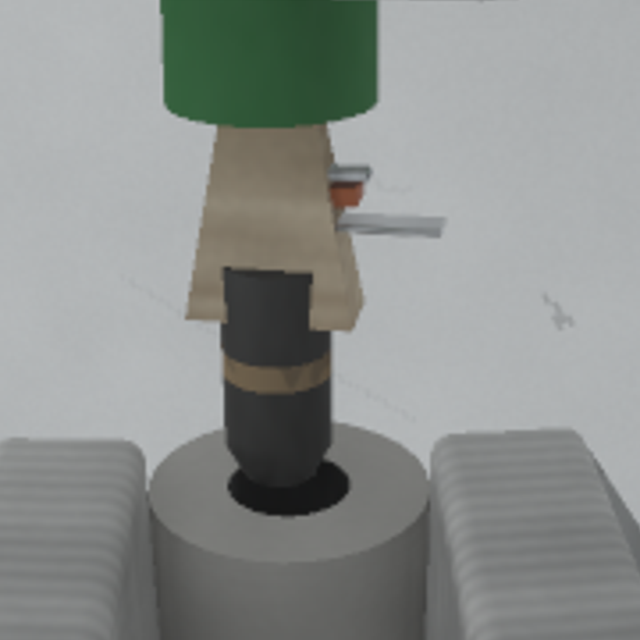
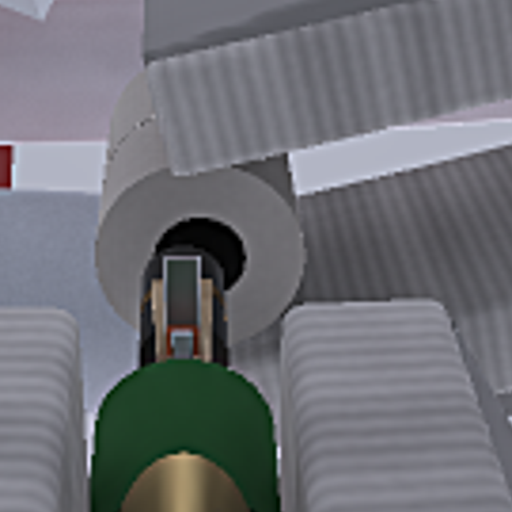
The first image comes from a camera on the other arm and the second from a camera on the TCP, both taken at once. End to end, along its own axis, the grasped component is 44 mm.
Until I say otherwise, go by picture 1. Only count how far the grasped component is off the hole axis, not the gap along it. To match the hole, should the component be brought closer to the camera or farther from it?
Closer
